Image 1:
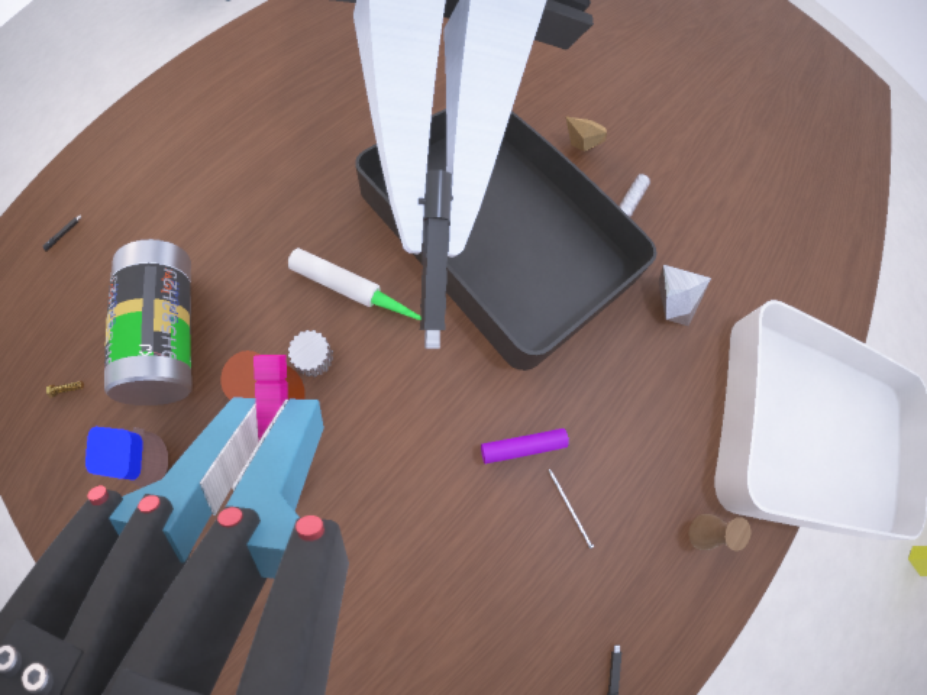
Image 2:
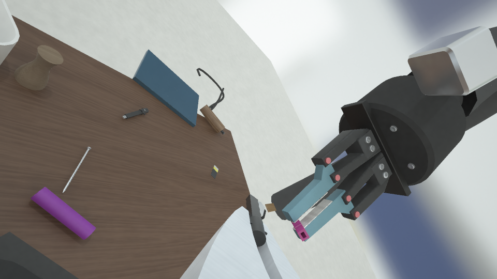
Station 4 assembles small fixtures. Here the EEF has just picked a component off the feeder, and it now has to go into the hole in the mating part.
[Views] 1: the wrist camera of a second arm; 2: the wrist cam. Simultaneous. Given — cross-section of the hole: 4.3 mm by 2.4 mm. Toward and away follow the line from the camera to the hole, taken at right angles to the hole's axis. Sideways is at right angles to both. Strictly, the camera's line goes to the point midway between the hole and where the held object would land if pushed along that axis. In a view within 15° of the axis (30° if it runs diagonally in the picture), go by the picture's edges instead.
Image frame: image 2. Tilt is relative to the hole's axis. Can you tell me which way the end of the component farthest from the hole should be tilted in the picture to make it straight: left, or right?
Right
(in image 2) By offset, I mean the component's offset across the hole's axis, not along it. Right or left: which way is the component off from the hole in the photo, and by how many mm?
Left, 19.1 mm
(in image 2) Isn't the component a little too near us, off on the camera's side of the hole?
Yes
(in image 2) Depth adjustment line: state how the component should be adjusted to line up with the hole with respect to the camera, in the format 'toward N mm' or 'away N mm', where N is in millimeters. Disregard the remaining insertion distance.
away 38.8 mm
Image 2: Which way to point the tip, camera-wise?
Toward the camera.
